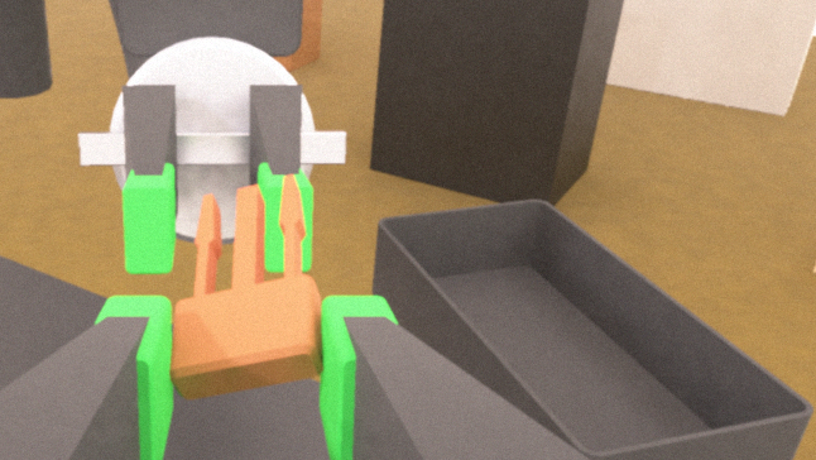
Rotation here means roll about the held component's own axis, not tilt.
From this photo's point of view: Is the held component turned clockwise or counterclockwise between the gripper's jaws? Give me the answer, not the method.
counterclockwise
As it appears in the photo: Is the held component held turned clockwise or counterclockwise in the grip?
counterclockwise
